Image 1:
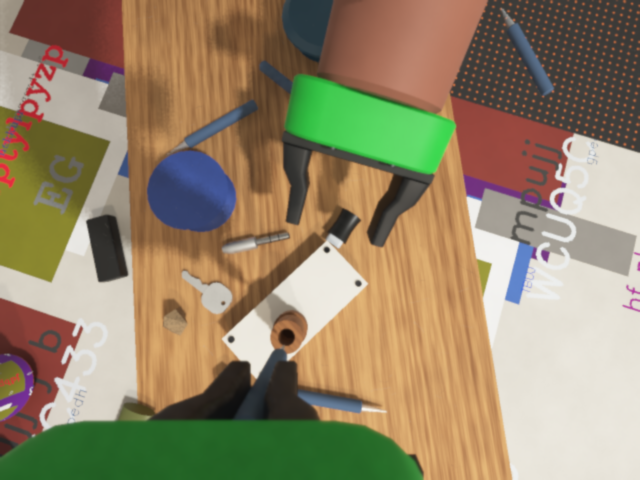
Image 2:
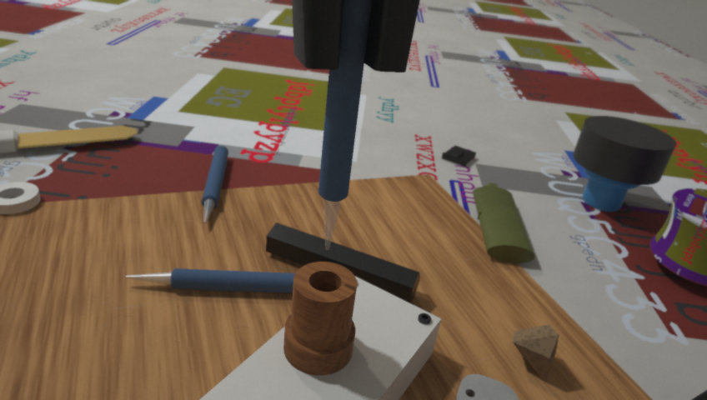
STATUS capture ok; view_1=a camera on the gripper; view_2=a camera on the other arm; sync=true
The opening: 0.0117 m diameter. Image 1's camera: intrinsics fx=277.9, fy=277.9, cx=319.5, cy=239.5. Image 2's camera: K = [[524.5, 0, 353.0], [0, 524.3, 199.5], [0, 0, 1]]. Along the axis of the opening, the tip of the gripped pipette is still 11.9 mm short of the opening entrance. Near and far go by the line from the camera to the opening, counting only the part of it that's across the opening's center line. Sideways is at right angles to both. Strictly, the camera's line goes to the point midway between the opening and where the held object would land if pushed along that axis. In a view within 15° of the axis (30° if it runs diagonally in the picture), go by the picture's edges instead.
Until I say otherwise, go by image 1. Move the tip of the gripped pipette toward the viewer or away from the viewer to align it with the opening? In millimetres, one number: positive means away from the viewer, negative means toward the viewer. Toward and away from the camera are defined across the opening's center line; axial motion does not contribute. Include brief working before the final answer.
Image 1: tip at x=283, y=346, opening at x=286, y=337
Image 2: tip at x=327, y=249, opening at x=325, y=280
Let g be the gap along the axis, d the offset away from image 1's camera, and s the offset to the right in image 1
s ≈ 1.0 mm
In image 1 it looks 5.4 mm out along the axis: 0.26 g + 0.97 d - 0.01 s = 5.4
In image 2 it looks 10.9 mm out along the axis: 0.78 g + 0.62 d + 0.11 s = 10.9
Solving: g = 11.9 mm, d = 2.4 mm
Final answer: -2.4

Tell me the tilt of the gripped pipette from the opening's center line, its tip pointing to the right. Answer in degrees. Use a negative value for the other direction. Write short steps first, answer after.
Tip at x=283, y=346
50 mm back along its center line: x=269, y=376
If it were straight, that would be at x=269, y=376
The difference has a component of 0.0 px to the right
At about 2.2 px/mm, that's 0.0 / 2.2 = 0.0 mm
Its tail end leans asin(0.0 / 50) = 0° that way
Final answer: 0
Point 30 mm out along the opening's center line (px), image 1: x=280, y=350
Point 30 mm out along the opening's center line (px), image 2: x=333, y=208
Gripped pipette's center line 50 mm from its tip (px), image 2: x=341, y=112
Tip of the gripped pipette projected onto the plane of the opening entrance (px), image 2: x=324, y=276
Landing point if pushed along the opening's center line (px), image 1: x=286, y=341
